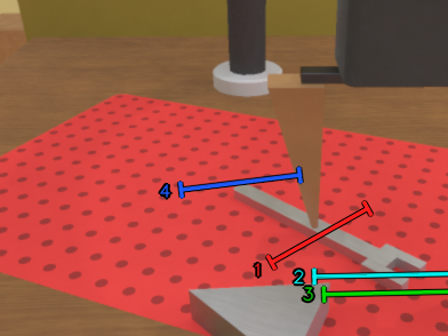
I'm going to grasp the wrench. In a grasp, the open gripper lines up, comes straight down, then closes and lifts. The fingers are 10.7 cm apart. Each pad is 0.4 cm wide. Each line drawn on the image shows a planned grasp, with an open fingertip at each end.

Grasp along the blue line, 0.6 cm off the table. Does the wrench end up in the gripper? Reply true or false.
false
